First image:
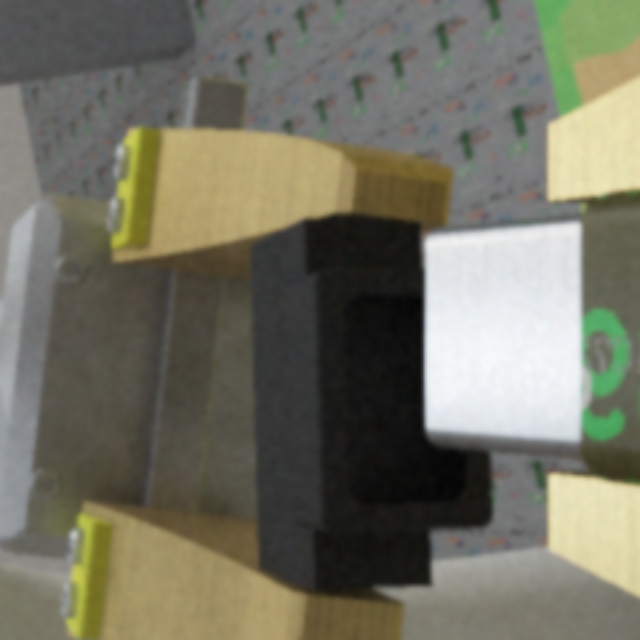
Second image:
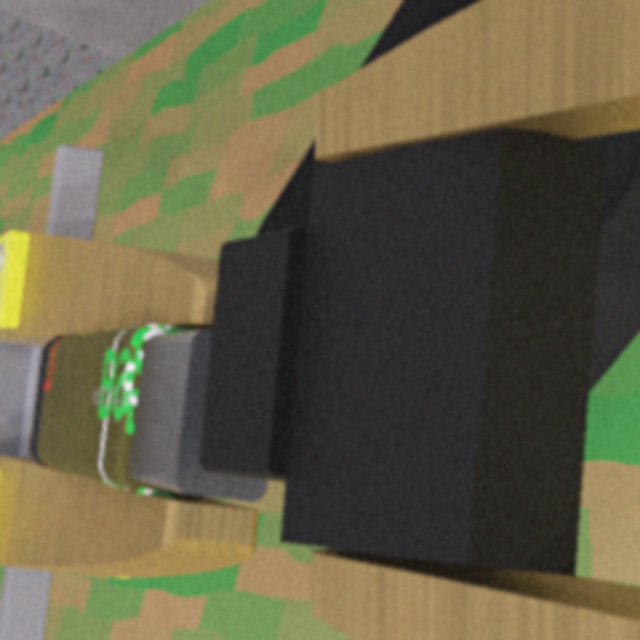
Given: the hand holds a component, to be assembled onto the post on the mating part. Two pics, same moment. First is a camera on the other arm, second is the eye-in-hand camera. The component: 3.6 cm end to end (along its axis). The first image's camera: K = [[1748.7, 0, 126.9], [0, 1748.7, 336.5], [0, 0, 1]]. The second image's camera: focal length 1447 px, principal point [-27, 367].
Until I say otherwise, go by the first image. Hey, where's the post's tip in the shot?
[478, 337]
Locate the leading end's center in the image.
[405, 398]
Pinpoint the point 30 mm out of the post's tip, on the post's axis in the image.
[296, 337]
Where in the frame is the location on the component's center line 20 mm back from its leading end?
[344, 403]
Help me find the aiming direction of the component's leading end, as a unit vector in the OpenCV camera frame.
[0.15, -0.06, -0.99]
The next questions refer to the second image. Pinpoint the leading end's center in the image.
[272, 365]
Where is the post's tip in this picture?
[229, 415]
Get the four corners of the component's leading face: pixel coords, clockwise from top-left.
[219, 239], [343, 265], [323, 487], [196, 470]
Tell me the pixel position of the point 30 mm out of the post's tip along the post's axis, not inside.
[336, 423]
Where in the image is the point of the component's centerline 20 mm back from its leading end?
[406, 357]
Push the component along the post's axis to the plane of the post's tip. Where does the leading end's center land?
[237, 366]
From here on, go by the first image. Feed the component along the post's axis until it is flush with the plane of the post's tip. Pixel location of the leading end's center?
[480, 402]
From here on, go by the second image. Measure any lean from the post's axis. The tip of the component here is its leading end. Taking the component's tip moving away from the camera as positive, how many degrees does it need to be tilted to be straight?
17°
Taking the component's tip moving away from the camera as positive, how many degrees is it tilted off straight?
-17°
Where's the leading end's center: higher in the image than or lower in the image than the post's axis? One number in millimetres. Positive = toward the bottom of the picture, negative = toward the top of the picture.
-6
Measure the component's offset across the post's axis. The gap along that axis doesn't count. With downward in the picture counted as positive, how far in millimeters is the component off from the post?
-6 mm
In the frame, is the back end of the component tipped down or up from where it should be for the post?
up
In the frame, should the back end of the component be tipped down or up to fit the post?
down
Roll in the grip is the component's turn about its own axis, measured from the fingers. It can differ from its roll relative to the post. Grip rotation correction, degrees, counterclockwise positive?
+8°
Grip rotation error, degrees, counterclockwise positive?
-8°
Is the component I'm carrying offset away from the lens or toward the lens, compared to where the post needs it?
It's offset away from the lens.
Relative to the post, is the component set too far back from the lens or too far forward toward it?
Too far back from the lens, 1 mm.
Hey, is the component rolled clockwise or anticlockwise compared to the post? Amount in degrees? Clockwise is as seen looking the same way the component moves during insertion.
0 degrees
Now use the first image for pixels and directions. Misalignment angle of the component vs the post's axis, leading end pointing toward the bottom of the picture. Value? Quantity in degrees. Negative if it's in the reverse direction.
-3
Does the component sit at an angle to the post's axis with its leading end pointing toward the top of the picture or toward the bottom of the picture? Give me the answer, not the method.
Up
